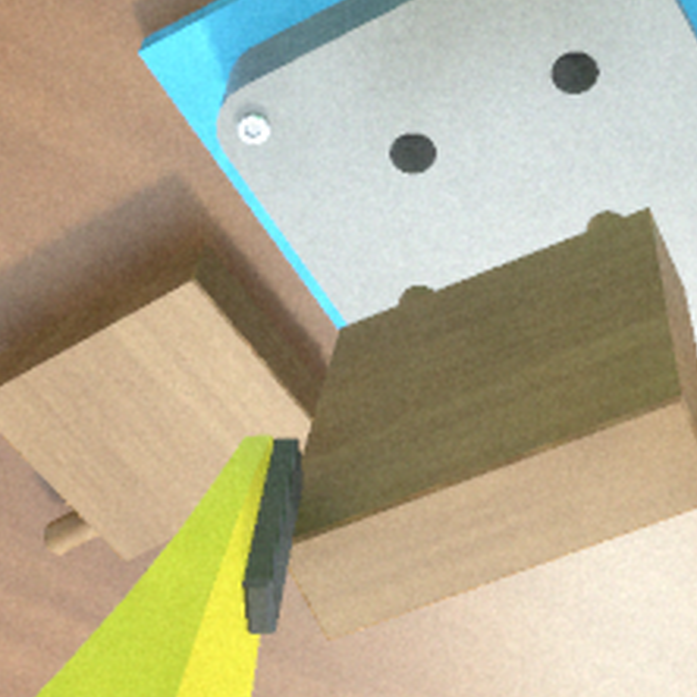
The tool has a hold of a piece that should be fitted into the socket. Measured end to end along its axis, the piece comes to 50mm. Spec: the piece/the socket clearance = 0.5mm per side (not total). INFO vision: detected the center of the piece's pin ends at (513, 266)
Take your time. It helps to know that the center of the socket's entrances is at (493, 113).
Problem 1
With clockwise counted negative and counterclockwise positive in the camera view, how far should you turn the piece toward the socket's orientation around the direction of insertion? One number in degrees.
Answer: +4°
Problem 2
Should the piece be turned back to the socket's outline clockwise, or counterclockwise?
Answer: counterclockwise
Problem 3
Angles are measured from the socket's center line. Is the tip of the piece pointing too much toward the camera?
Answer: No
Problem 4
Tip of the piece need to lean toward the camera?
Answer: Yes
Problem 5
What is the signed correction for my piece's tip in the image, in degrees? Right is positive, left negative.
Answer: -4°
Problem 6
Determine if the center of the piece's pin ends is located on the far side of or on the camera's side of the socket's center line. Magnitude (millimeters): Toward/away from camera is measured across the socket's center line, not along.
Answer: Far side, 7.7 mm
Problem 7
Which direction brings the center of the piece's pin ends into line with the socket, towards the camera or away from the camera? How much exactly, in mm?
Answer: Towards, 7.7 mm
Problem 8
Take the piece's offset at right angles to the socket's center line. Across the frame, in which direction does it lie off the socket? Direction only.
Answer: right
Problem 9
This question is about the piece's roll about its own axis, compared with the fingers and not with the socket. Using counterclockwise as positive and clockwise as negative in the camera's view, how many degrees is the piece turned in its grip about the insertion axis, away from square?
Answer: +23°
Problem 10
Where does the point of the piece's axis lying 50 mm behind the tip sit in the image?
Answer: (499, 521)
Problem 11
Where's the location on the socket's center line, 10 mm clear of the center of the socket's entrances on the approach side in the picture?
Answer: (496, 151)
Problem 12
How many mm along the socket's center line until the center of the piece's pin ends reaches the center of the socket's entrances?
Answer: 23.8 mm
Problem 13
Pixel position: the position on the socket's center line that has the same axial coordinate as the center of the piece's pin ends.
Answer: (501, 211)
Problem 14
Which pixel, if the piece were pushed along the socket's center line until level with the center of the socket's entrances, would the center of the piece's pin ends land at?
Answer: (503, 164)
